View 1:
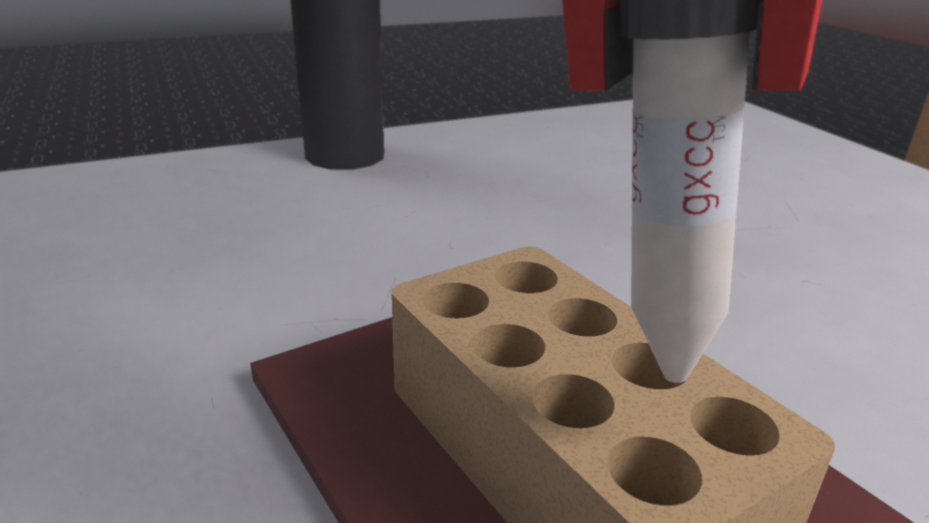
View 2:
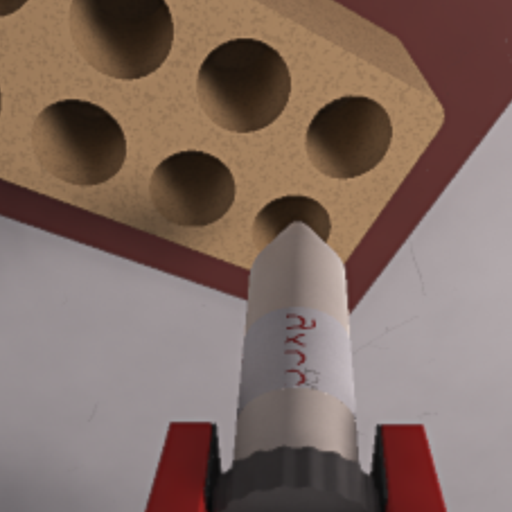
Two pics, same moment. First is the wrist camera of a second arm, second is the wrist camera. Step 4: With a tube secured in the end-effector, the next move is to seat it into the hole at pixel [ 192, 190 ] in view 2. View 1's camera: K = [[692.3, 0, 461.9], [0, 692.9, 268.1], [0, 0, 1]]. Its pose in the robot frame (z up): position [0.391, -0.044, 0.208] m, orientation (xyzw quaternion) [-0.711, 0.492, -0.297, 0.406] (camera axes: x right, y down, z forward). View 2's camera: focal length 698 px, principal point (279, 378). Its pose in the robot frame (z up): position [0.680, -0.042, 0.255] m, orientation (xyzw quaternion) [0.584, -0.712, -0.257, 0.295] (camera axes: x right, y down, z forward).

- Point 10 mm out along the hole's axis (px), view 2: (193, 207)
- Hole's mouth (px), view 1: (573, 399)
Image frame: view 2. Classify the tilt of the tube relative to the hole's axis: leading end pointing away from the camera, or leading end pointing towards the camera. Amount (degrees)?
Away, 2.2°
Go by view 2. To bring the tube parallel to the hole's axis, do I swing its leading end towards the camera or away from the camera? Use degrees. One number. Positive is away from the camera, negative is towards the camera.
-2.2
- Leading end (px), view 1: (675, 376)
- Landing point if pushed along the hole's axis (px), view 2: (287, 190)
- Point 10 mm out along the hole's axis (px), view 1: (576, 375)
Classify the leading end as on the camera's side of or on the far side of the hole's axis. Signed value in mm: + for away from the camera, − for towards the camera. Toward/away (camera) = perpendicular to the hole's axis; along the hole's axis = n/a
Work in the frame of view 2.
5.0
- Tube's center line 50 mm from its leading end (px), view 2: (296, 344)
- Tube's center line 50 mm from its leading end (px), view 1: (682, 213)
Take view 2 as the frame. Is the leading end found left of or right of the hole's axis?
Right
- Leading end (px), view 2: (297, 231)
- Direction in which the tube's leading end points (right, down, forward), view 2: [0.02, -0.70, 0.72]
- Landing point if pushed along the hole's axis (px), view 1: (662, 435)
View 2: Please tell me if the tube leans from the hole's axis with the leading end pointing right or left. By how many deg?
Right, 8.0°
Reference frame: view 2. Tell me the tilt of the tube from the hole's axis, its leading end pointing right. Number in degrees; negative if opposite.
8.0
